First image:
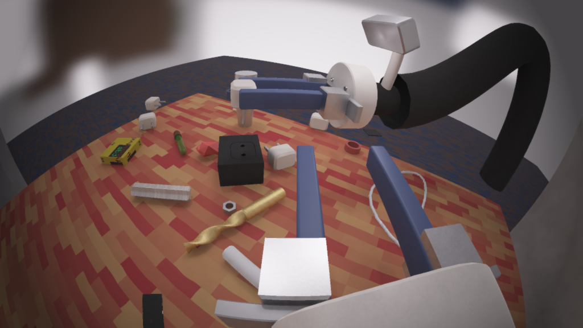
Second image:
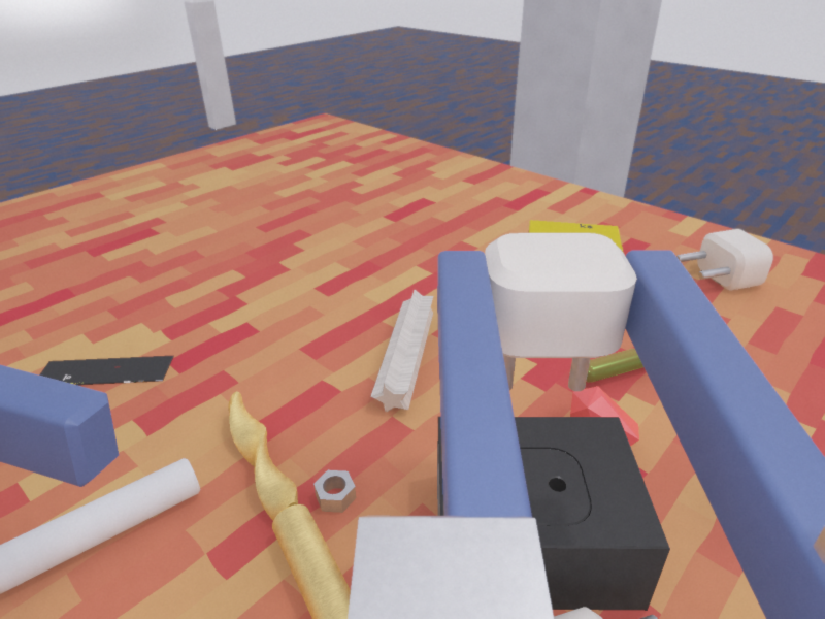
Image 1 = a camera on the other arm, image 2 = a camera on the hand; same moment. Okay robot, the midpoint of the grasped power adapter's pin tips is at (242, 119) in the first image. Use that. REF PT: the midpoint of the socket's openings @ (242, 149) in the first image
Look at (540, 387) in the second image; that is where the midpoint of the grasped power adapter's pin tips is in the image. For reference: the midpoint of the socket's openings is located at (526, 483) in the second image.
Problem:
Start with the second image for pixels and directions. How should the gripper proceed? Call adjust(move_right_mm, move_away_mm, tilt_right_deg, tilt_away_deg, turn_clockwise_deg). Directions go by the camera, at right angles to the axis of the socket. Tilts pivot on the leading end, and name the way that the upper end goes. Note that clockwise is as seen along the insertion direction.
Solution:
adjust(-0.2, 0.1, 0, 0, 0)
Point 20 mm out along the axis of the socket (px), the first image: (242, 134)
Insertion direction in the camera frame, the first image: [-0.11, 0.80, 0.59]
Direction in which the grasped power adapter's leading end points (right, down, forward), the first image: [-0.11, 0.80, 0.59]
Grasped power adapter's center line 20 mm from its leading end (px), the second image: (548, 326)
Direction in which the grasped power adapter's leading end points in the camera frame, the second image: [0.01, 0.84, 0.55]
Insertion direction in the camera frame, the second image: [0.01, 0.84, 0.55]
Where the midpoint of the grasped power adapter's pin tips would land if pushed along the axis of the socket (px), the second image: (526, 483)
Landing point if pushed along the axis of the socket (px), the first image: (243, 149)
